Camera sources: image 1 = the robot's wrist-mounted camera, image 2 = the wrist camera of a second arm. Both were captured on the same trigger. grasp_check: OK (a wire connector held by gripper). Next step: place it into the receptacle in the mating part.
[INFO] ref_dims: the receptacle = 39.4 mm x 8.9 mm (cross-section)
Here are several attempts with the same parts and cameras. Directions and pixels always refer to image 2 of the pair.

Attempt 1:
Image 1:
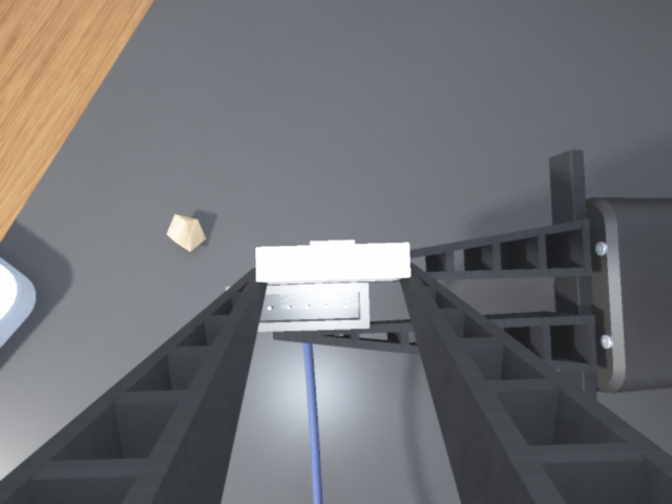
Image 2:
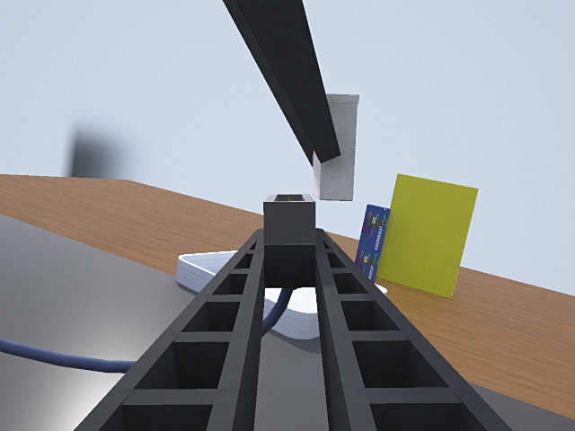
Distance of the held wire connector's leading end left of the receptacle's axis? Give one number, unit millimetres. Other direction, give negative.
-12.3
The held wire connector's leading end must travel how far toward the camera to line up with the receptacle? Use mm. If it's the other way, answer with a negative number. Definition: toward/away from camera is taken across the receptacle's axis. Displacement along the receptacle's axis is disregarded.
-11.0
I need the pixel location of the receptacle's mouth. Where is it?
(289, 197)
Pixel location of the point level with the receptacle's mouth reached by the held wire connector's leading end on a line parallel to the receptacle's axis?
(329, 199)
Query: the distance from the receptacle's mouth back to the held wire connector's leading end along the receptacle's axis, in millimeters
0.5 mm

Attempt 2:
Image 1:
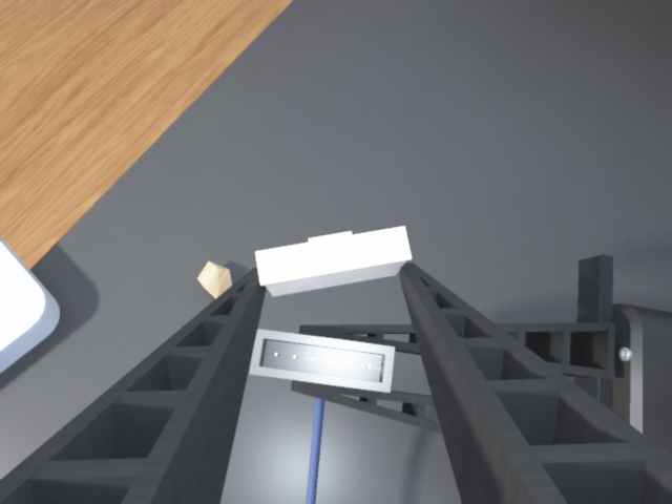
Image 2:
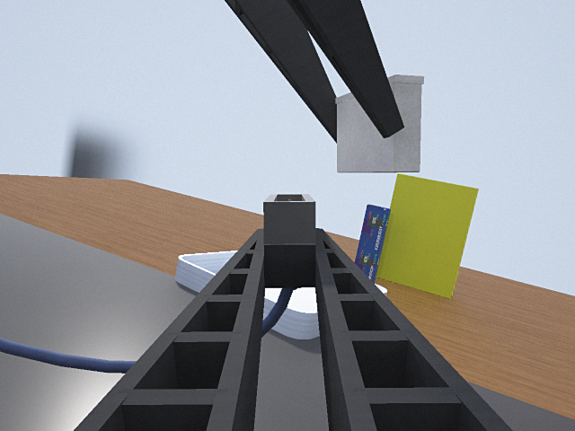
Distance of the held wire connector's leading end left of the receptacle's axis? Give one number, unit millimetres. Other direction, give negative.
-26.9
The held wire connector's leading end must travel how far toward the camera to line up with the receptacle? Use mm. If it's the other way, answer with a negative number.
3.0
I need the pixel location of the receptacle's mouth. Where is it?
(289, 197)
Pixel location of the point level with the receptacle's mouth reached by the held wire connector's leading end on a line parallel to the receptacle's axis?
(373, 196)
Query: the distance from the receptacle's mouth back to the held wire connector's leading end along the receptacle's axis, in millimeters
7.7 mm

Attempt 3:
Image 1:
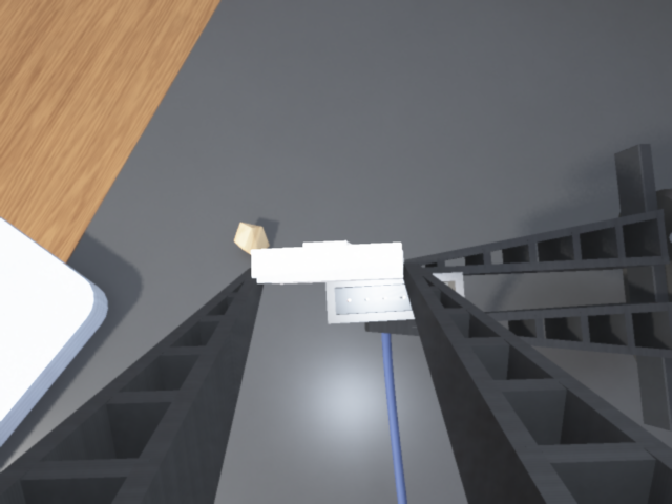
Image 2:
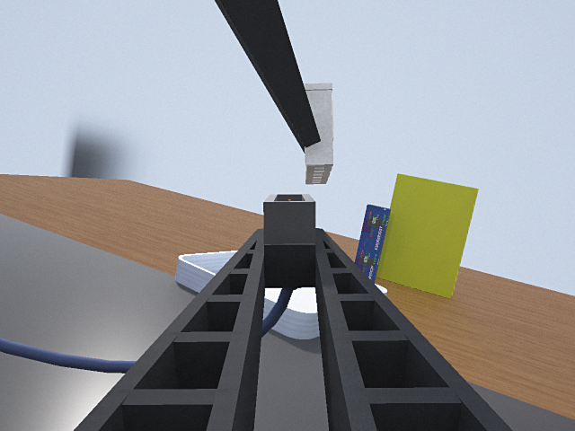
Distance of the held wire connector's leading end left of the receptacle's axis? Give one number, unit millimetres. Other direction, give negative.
-9.6
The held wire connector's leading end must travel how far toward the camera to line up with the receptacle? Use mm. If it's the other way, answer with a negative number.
17.5
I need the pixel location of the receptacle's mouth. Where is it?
(289, 197)
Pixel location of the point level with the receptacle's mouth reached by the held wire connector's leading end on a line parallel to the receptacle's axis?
(317, 194)
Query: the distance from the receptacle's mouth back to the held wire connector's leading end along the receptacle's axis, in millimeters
6.6 mm

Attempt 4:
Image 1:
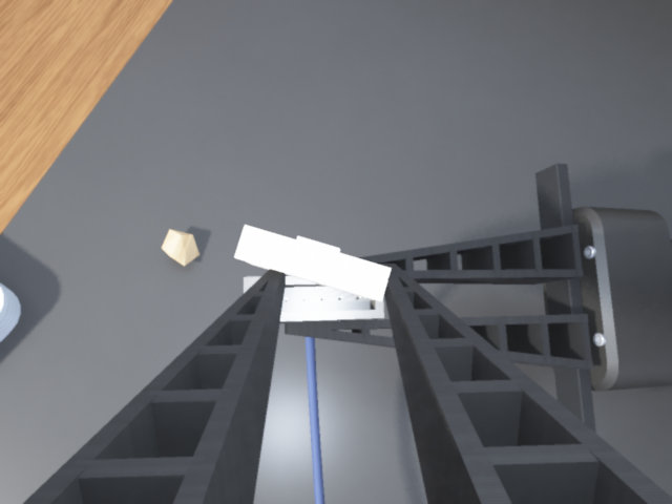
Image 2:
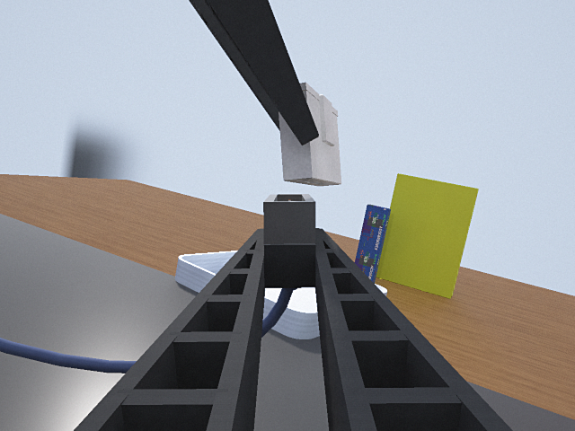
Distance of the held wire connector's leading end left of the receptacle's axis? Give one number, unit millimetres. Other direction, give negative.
-8.5
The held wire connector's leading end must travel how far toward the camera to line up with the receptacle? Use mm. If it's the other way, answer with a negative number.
-0.3
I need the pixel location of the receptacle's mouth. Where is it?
(289, 197)
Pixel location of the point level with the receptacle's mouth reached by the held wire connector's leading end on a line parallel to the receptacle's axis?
(316, 197)
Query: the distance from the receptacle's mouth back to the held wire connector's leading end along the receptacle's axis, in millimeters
4.5 mm
